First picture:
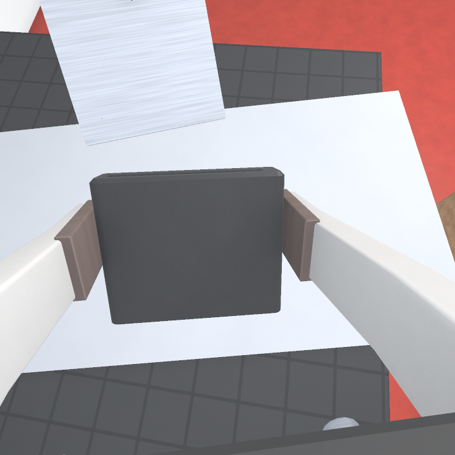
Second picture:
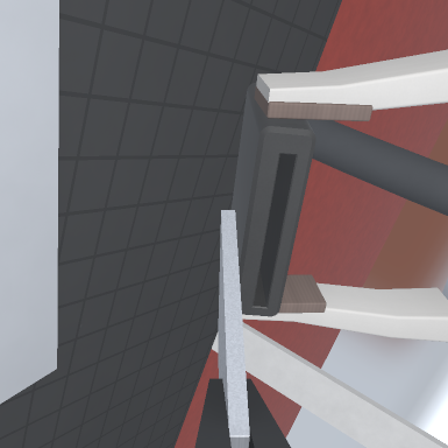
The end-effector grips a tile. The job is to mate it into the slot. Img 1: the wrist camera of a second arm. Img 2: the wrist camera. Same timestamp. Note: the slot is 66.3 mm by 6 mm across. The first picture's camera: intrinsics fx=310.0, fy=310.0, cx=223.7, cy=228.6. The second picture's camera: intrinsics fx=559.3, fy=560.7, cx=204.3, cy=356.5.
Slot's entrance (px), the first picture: (185, 172)
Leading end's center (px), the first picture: (158, 131)
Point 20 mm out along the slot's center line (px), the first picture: (182, 123)
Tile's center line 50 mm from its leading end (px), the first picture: (127, 8)
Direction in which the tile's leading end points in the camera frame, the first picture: [0.19, 0.93, 0.32]
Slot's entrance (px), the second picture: (272, 237)
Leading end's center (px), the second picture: (225, 282)
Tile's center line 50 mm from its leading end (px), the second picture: (229, 381)
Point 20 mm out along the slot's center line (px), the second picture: (278, 262)
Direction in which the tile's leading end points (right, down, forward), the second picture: [0.00, -0.74, 0.68]
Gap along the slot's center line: 17 mm
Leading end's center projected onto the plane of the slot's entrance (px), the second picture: (224, 261)
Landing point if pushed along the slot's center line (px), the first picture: (161, 169)
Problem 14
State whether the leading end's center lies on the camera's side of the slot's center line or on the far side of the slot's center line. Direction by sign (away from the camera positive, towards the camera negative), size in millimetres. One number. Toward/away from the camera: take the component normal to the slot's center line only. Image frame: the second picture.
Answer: 7
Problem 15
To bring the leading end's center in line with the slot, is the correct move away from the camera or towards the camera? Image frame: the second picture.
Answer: Towards
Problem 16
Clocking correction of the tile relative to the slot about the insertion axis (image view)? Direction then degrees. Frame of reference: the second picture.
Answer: CW 6 deg
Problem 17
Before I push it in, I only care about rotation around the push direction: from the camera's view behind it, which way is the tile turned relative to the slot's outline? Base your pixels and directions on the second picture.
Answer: Counterclockwise
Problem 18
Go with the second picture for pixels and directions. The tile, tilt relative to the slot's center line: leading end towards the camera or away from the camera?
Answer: Towards
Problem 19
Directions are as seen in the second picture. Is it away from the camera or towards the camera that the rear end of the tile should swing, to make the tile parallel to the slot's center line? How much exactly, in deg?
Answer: Towards, 9°
